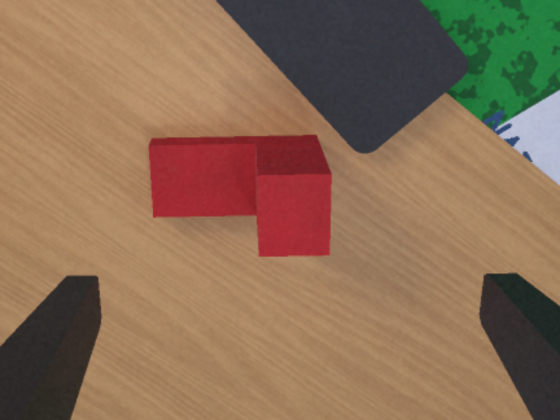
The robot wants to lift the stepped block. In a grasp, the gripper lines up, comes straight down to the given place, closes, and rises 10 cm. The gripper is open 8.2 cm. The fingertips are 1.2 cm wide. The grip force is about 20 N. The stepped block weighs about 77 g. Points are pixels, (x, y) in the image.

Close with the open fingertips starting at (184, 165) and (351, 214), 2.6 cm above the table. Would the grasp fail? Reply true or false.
false
